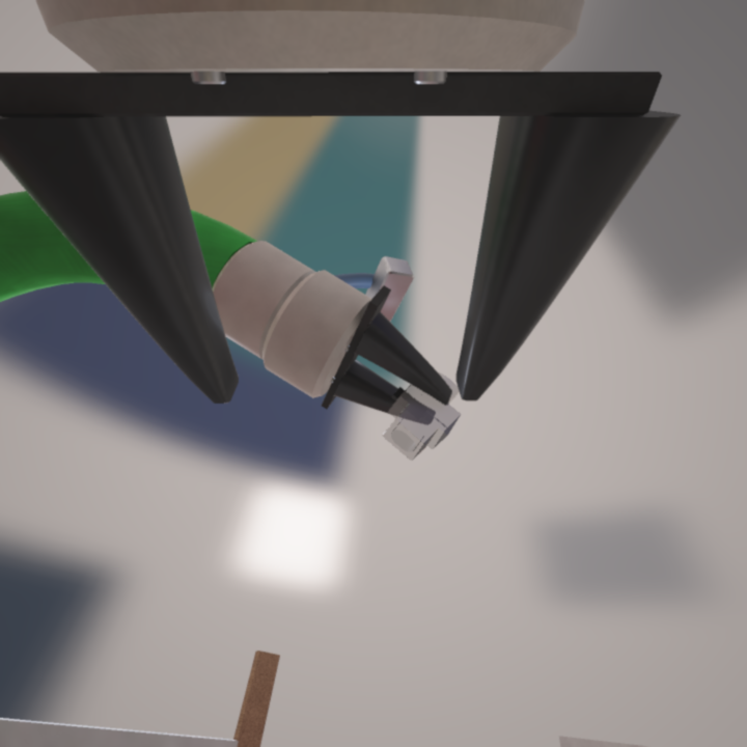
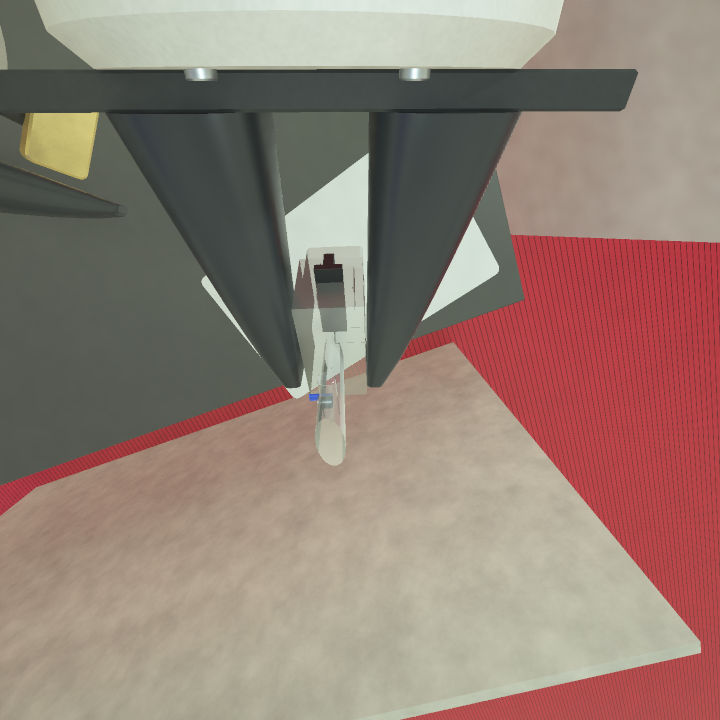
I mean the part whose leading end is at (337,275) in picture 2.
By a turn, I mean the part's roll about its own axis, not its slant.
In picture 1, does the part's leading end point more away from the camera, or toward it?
toward
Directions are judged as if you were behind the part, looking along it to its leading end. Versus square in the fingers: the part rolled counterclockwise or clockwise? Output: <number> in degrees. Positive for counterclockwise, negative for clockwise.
2
